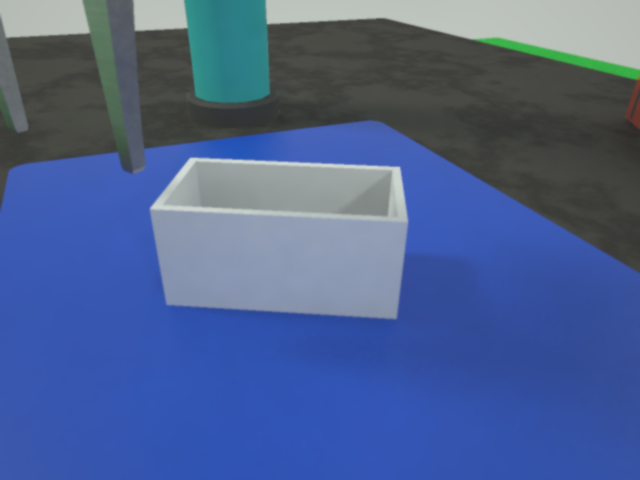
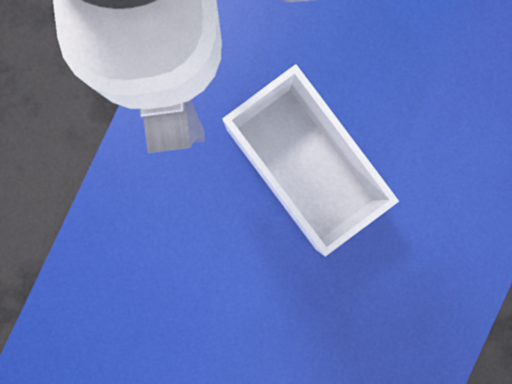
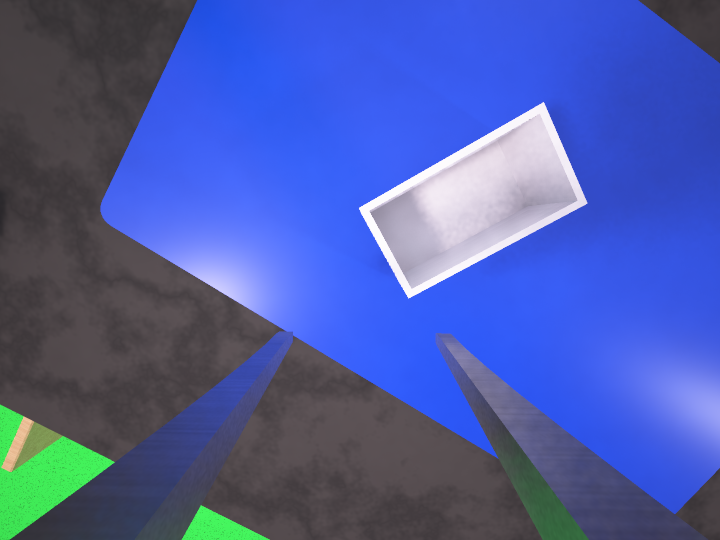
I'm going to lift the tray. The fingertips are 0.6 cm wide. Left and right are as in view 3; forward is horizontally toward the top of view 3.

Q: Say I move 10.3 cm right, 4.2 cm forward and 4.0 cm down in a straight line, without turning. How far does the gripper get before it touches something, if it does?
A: About 10.5 cm
